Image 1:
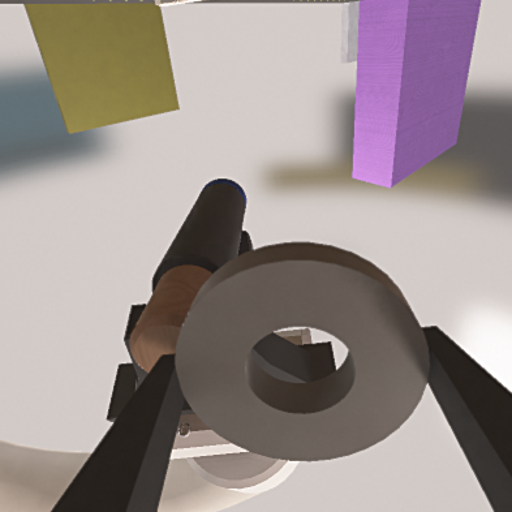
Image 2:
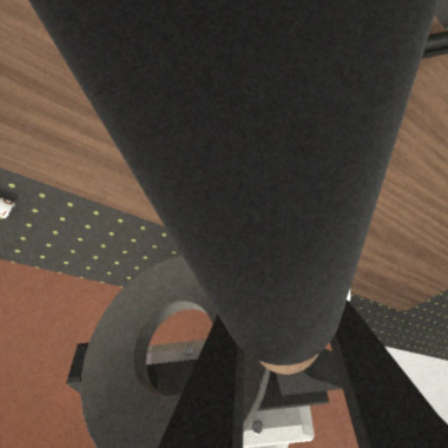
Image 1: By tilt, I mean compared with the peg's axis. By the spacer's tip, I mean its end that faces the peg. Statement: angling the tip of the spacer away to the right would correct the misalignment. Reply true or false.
false
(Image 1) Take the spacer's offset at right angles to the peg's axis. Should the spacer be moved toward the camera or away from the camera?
away from the camera
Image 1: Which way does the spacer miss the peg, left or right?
right
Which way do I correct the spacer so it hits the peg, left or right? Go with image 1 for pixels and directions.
left
